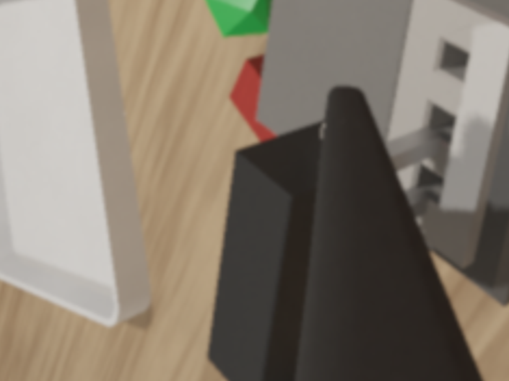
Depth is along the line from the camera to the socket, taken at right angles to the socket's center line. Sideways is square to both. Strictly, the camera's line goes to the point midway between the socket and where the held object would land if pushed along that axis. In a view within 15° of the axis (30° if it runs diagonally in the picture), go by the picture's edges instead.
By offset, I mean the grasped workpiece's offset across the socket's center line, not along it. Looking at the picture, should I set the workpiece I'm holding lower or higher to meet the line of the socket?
higher
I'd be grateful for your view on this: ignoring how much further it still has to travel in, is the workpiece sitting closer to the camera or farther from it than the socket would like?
farther
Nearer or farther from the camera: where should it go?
nearer
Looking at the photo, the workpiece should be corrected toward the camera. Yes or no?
Yes
